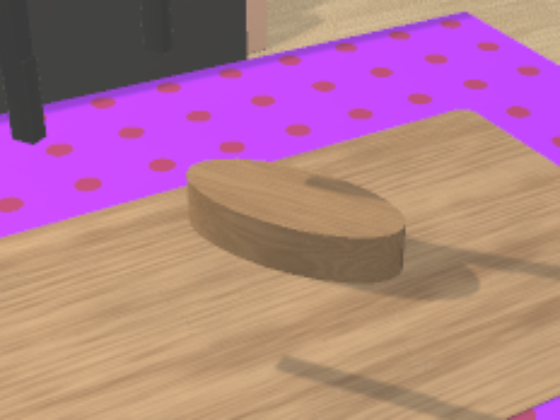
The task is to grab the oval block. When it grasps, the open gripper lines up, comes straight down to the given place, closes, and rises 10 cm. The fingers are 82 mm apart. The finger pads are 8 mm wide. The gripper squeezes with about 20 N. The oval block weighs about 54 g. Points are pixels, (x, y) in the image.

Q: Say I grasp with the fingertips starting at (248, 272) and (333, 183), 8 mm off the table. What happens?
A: It's held firmly, and lifts cleanly.
